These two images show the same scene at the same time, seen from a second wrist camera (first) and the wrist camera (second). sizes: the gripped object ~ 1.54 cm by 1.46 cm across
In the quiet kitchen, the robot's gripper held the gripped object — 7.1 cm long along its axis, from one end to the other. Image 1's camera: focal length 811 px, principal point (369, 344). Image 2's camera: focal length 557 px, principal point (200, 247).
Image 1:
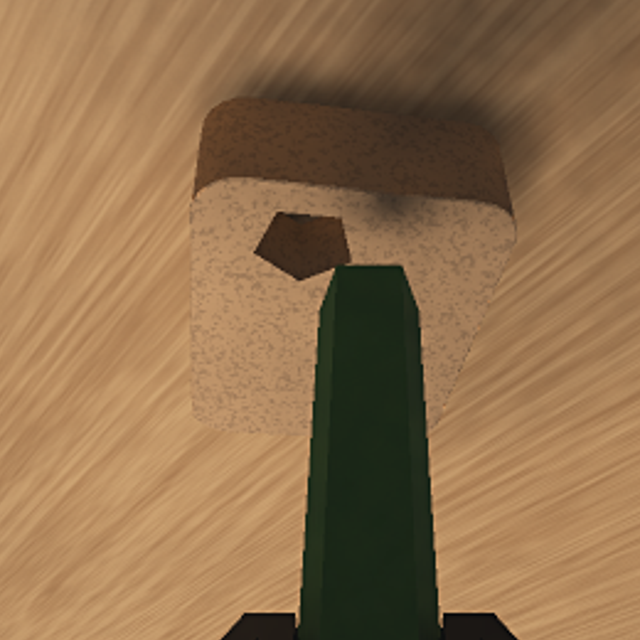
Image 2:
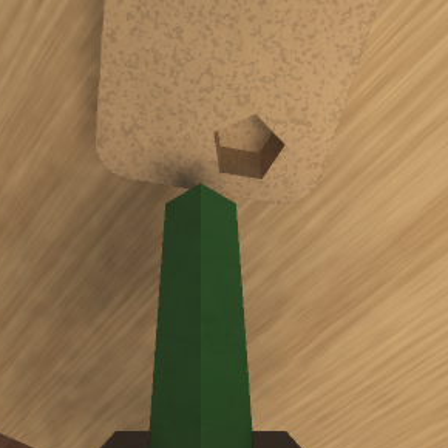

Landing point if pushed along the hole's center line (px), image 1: (365, 216)
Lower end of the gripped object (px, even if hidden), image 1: (369, 294)
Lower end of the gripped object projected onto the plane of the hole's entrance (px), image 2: (203, 172)

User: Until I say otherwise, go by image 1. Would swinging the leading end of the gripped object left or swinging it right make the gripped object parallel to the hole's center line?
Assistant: Left
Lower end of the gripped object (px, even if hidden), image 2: (200, 209)
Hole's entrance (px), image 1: (304, 246)
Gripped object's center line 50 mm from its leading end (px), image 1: (369, 596)
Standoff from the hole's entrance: 17.1 mm
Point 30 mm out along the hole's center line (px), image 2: (251, 218)

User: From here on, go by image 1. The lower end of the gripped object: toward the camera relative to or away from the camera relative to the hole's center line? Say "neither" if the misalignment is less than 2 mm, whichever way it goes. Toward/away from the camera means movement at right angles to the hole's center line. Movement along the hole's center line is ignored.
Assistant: Toward

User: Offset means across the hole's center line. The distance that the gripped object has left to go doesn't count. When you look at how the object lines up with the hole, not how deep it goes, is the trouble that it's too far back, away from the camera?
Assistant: No
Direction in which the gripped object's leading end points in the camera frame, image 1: [0.00, -0.70, 0.72]

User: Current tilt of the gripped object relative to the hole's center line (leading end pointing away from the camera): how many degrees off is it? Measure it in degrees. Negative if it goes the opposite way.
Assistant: +8

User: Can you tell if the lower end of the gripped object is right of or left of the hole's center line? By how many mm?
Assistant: Right, 10.2 mm

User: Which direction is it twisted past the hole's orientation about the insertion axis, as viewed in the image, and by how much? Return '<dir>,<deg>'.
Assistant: counterclockwise,9

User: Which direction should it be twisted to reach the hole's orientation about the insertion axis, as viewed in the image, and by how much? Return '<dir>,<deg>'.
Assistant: clockwise,9
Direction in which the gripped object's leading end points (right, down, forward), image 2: [0.00, -0.70, 0.72]
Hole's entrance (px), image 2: (247, 149)
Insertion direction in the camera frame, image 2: [0.04, -0.59, 0.81]
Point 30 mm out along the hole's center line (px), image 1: (302, 390)

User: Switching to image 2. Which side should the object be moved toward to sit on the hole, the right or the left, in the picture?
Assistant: right

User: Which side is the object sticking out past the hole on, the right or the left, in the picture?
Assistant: left
